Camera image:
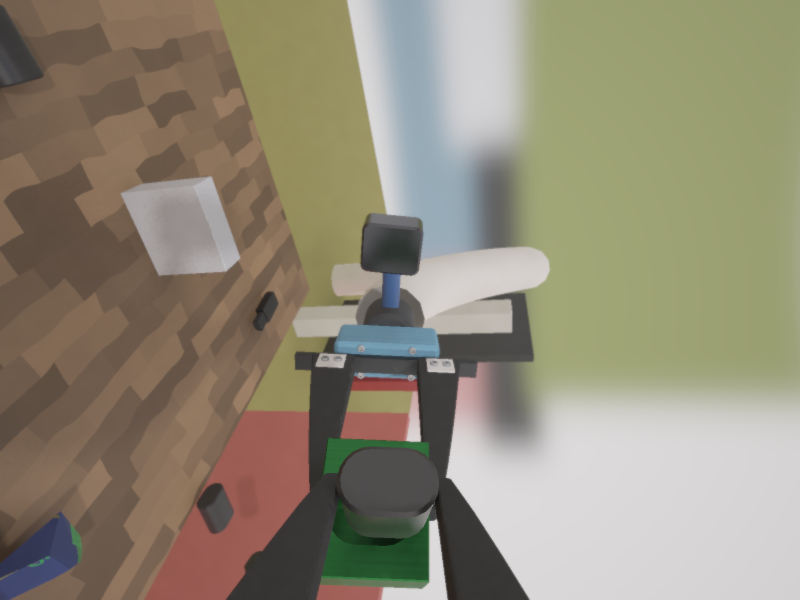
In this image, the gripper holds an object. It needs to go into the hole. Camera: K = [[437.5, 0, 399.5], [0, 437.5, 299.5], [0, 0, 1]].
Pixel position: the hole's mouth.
(371, 512)
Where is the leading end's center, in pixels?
(386, 507)
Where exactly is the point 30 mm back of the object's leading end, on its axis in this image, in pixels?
(387, 485)
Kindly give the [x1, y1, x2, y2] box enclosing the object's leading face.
[348, 482, 424, 535]
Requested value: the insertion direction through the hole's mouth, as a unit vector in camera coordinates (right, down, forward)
[-0.03, 0.60, 0.80]
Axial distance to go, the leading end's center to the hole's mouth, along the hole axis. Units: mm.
Can't tell exactly from nearly end-on: about 0 to 12 mm. A side view would help.
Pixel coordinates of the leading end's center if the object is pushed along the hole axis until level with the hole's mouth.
(386, 512)
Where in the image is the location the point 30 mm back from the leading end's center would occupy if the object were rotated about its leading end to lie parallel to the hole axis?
(387, 485)
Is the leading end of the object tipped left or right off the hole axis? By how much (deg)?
0.0 degrees
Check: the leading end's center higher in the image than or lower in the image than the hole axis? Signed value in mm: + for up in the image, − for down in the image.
0.1
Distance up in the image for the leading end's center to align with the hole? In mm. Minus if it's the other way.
-0.1
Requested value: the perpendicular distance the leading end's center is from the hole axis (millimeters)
5.4 mm
